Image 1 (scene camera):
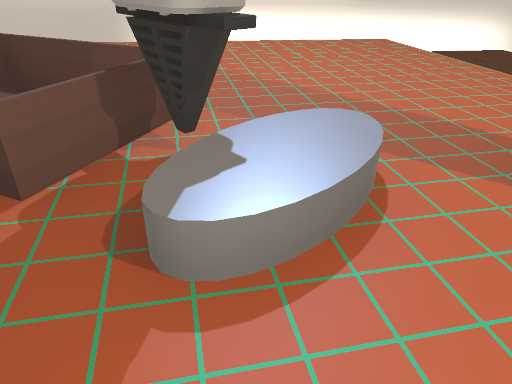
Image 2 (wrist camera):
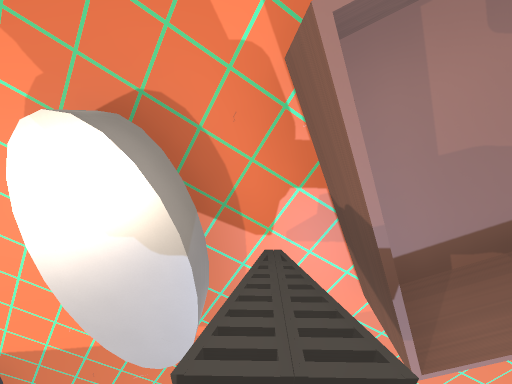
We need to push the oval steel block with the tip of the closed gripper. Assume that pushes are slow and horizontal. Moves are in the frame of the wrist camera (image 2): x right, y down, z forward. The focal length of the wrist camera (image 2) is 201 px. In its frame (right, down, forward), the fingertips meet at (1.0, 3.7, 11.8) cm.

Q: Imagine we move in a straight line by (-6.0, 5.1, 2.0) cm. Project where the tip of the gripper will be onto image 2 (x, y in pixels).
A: (183, 319)

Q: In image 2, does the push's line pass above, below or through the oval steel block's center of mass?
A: Below it

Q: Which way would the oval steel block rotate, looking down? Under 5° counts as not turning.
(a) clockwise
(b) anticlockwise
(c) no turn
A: a

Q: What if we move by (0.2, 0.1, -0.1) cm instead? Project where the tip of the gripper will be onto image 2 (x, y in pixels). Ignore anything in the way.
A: (275, 257)

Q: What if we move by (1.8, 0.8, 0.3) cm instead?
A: (302, 267)
